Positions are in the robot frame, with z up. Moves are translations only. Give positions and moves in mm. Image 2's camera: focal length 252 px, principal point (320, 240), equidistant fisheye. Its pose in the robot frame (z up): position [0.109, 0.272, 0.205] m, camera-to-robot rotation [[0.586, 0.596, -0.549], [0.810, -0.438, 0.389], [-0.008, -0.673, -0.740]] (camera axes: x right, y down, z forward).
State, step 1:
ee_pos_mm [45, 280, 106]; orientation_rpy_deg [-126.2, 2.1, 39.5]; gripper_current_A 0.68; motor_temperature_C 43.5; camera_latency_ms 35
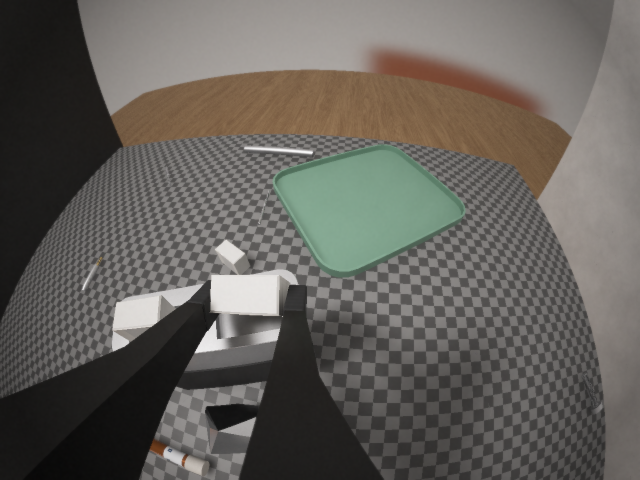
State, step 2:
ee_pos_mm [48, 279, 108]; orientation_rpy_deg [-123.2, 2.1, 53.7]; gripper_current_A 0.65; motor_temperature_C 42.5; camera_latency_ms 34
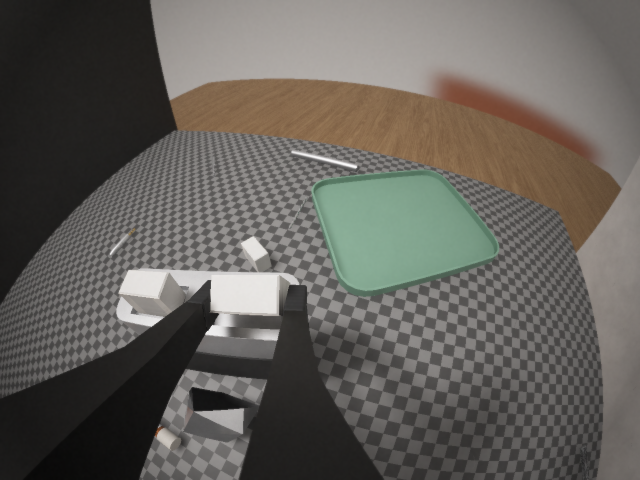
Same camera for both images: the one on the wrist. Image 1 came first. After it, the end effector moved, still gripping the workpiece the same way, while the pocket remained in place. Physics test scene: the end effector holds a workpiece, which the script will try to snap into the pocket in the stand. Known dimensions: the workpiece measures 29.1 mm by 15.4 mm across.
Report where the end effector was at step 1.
[45, 280, 106]

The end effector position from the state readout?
[48, 279, 108]

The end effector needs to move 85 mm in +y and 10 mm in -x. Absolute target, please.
[38, 364, 108]

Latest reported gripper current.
0.65 A
